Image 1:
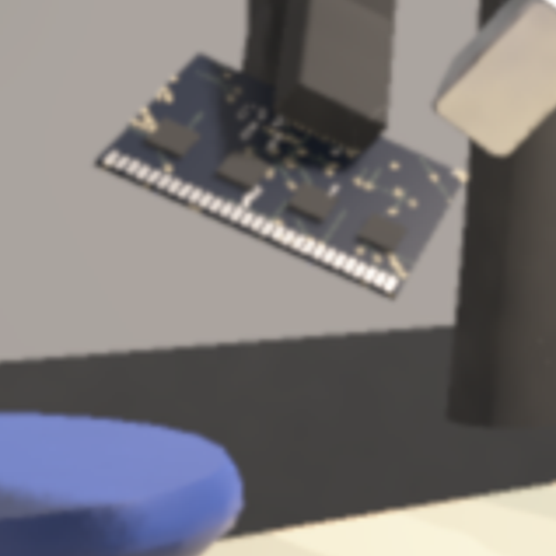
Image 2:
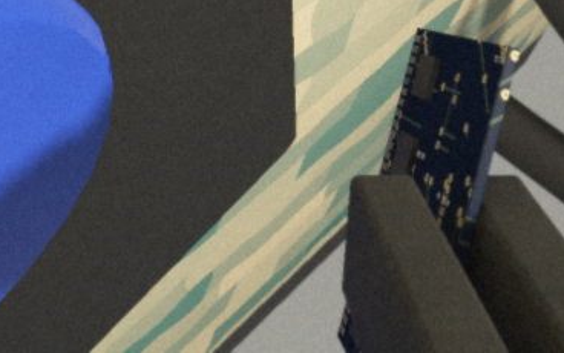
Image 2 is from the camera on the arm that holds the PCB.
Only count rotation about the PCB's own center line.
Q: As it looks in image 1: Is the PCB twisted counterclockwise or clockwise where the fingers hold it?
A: Counterclockwise
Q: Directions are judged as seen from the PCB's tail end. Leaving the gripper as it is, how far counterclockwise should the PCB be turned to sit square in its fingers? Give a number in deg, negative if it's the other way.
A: 16
